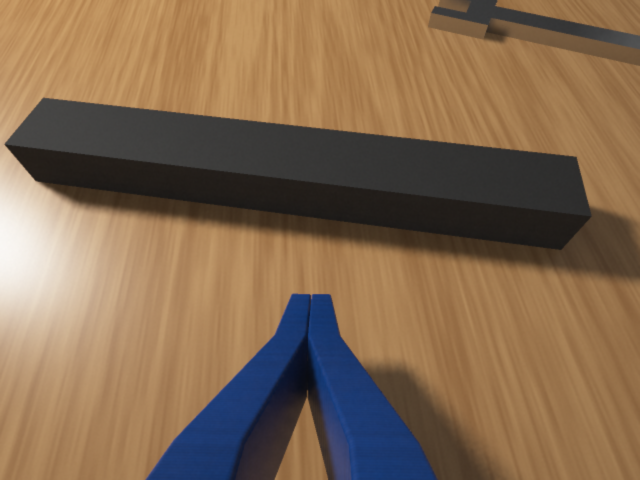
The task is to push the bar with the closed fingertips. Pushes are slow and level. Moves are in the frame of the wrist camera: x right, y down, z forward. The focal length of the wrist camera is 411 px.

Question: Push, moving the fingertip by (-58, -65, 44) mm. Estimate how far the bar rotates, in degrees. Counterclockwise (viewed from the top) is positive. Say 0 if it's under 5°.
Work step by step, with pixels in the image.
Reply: The push goes from (311, 321) to (172, 141).
In the image, it goes mostly up.
The center of mass is at (288, 169). Projected to the push's height, it's at (288, 164).
The push's line passes left of the center of mass.
Pushing up, left of the center of mass, turns it clockwise.
Answer: -12

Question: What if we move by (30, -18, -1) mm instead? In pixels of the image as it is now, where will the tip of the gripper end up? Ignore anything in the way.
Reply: (409, 262)

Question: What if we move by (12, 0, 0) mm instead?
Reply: (350, 321)

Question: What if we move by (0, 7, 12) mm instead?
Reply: (312, 334)

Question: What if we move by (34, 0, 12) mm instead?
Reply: (413, 314)
